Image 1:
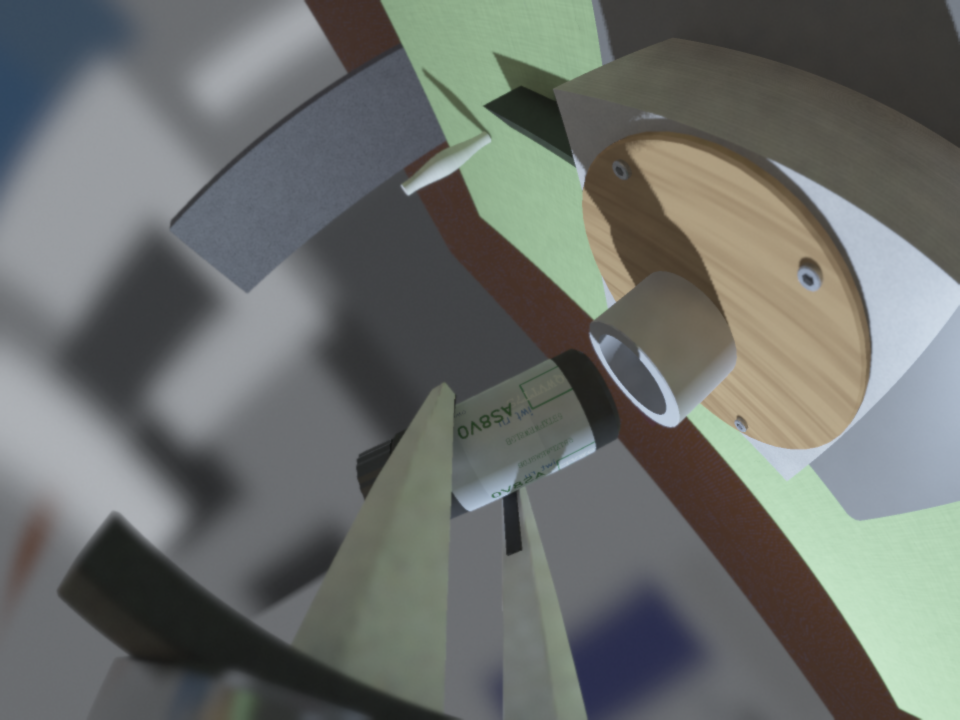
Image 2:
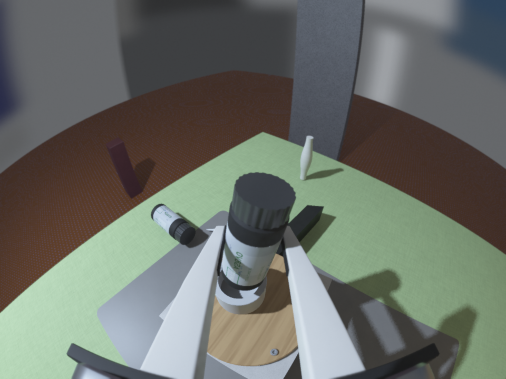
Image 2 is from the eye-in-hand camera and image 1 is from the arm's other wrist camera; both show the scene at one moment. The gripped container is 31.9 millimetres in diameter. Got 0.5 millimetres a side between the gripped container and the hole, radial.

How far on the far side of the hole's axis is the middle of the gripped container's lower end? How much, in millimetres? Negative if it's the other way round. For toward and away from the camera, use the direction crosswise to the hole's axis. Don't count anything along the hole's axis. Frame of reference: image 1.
-2.4
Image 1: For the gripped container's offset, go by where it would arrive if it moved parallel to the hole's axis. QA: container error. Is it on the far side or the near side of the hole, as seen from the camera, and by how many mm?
Near side, 2.4 mm
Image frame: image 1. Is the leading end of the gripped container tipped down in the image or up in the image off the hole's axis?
down
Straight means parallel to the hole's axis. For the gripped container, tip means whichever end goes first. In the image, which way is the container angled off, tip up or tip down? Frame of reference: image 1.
Tip down
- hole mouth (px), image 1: (631, 375)
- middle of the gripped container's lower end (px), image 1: (598, 391)
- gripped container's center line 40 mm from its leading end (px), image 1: (483, 448)
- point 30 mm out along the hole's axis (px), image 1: (560, 434)
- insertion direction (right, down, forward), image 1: [0.79, -0.61, 0.02]
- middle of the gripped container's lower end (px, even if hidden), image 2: (243, 272)
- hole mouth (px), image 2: (238, 279)
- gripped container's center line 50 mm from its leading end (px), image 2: (255, 226)
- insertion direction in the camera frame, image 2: [0.00, 0.75, 0.66]
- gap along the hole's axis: 12.7 mm
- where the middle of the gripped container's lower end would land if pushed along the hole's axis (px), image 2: (243, 279)
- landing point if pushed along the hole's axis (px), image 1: (627, 366)
